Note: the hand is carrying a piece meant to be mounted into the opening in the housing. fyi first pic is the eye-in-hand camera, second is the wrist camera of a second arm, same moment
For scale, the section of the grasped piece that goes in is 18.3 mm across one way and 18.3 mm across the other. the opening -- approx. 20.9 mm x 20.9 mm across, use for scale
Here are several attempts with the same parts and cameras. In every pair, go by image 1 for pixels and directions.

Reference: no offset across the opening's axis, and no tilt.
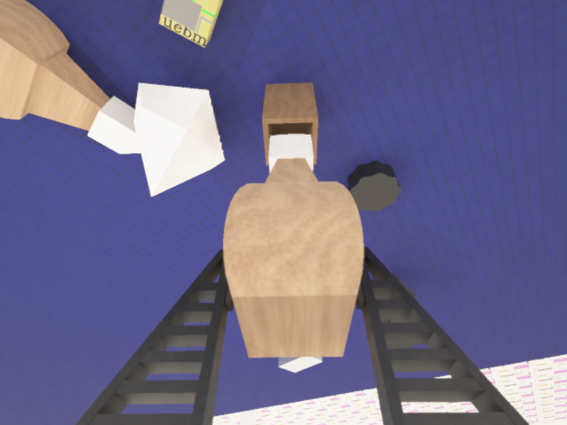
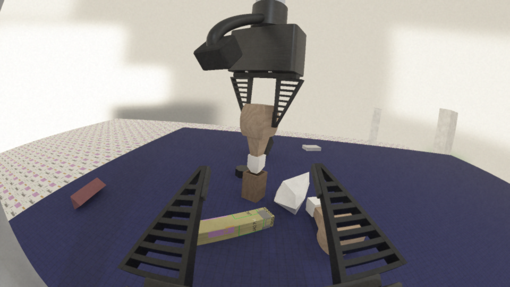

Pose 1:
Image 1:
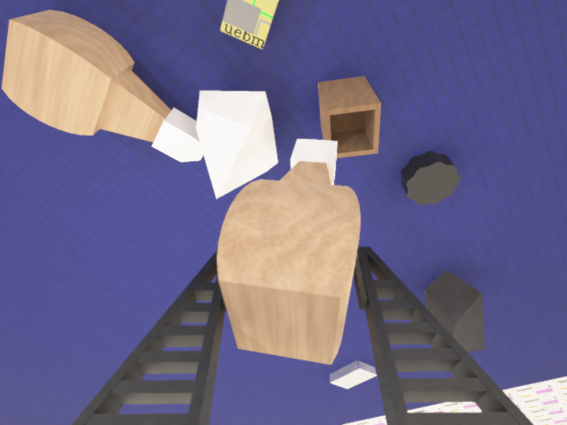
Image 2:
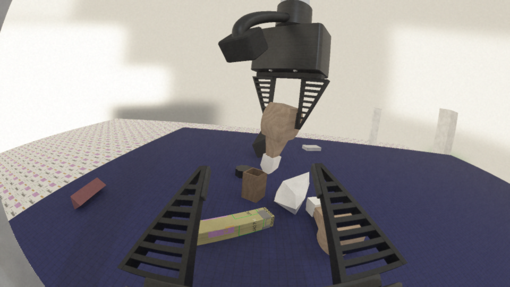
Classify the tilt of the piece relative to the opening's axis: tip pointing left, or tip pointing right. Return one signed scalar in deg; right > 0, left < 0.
10
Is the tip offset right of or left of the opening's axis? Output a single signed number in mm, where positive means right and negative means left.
-17.5
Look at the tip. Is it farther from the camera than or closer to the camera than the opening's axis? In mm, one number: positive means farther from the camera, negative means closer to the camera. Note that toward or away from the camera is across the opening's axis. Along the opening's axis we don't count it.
1.0
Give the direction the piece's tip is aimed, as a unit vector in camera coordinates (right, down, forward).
[0.19, -0.65, 0.74]
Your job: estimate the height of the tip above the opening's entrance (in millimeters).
3.9 mm

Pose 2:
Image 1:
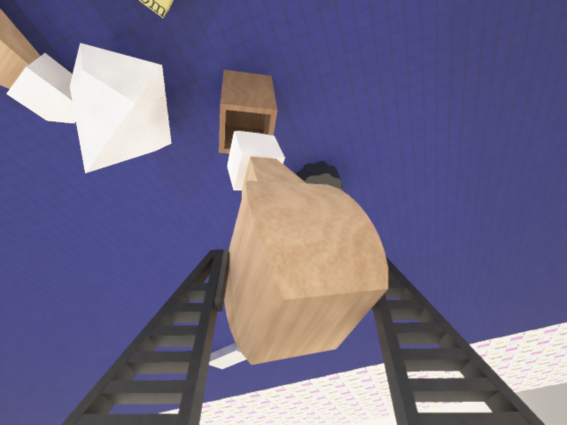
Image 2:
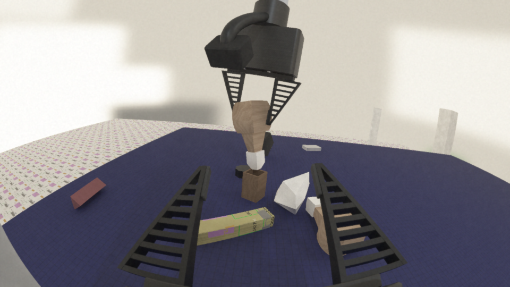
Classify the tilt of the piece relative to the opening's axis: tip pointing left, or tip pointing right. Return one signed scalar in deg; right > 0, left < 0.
-11
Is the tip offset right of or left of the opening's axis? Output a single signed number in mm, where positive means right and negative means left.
-0.2
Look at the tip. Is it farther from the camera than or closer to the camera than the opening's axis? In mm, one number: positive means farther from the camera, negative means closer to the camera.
2.0
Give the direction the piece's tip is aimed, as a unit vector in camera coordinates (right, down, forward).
[-0.28, -0.69, 0.67]
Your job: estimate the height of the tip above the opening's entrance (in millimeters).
4.4 mm
